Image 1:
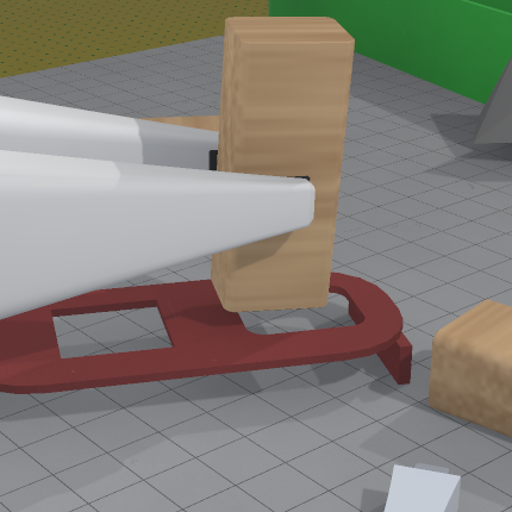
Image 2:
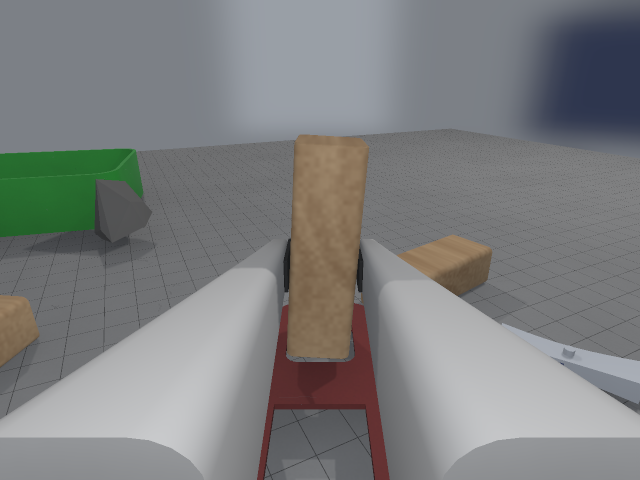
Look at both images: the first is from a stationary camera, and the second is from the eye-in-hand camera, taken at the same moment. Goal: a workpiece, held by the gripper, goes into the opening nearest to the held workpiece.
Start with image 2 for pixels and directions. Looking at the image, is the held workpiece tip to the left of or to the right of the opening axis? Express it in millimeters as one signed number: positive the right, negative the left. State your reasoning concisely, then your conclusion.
Bottom at (318, 335), opening at (320, 335)
Gap along the axis ≈ 5.2 mm
Pushed straight in, it lands at (318, 347)
Its miss has a component of 2.4 px to the left
Scale that way ≈ 2.82 px/mm
Offset = 2.4 / 2.82 = 0.9 mm
Answer: -0.9
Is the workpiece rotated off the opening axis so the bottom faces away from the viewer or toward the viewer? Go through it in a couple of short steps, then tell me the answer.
If it were straight, the workpiece would be seen about 54° from end-on
It's seen about 57° from end-on
Its top leans 57 - 54 = 3° away from the viewer, so its bottom points toward the viewer
Answer: Toward
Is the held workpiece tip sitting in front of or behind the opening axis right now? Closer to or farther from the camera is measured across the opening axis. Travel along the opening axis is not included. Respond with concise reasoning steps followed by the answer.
Image 2: bottom at (318, 335), opening at (320, 335)
Image 1: bottom at (268, 291), opening at (297, 308)
Let g be the gap along the axis, d the offset away from image 2's camera, and s the offset to the right in image 2
s ≈ -0.8 mm
In image 2 it looks -0.1 mm out along the axis: 0.81 g + 0.59 d = -0.1
In image 1 it looks -7.2 mm across the axis (right is positive): 0.96 d + 0.28 s = -7.2
Solving: g = 5.2 mm, d = -7.3 mm
Answer: In front
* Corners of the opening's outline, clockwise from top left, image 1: (228, 294), (341, 283), (370, 323), (250, 336)
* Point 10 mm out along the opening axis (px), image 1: (298, 271)
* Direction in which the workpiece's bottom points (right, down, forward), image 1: [-0.06, 0.89, 0.46]
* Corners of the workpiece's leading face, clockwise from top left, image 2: (292, 314), (345, 317), (349, 359), (286, 356)
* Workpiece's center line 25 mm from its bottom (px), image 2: (322, 268)
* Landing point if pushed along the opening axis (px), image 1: (267, 310)
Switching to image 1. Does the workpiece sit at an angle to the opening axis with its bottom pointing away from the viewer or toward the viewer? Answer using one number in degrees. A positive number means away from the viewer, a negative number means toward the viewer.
3
